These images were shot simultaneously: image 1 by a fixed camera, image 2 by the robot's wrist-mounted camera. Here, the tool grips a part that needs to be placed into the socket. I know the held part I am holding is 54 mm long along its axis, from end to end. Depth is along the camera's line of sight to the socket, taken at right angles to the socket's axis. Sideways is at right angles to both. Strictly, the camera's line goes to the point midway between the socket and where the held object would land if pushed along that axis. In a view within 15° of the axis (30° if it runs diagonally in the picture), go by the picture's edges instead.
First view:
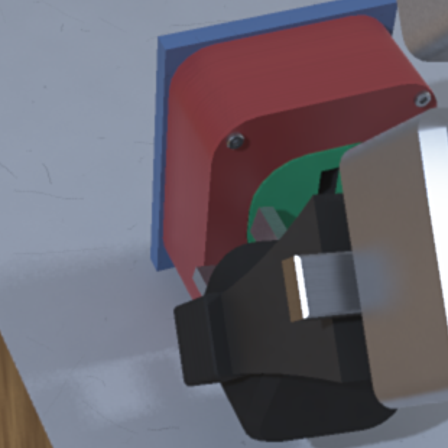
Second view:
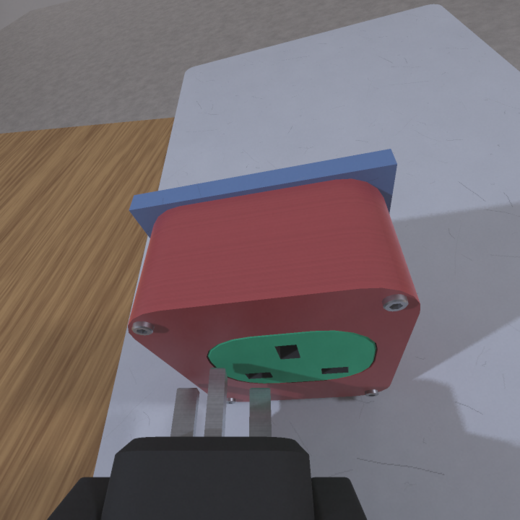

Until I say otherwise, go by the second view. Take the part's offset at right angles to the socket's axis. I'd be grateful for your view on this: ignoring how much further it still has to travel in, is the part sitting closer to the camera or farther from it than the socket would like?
farther
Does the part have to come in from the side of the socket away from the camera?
Yes
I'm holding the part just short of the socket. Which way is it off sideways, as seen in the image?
Left.
